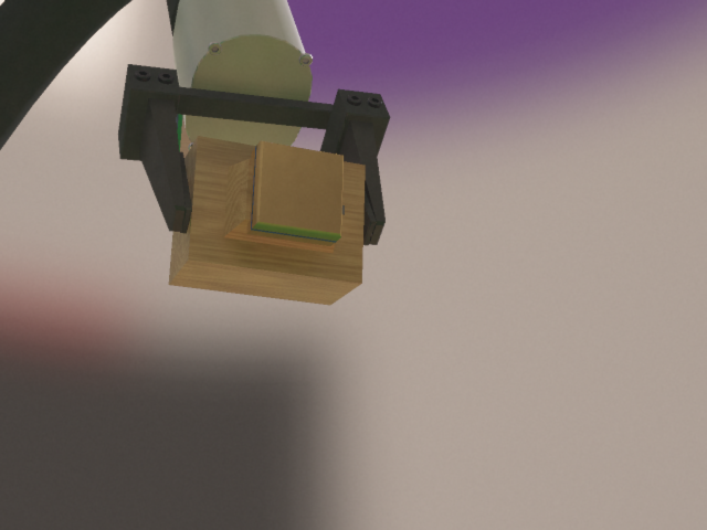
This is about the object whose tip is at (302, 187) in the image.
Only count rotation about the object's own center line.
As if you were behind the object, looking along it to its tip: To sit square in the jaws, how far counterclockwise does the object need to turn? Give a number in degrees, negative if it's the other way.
-4.0

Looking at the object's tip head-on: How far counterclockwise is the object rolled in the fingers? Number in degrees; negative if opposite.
-4.0

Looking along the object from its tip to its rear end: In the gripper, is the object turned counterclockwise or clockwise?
clockwise

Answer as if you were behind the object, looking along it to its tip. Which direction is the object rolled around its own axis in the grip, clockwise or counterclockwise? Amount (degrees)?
counterclockwise, 4.0 degrees
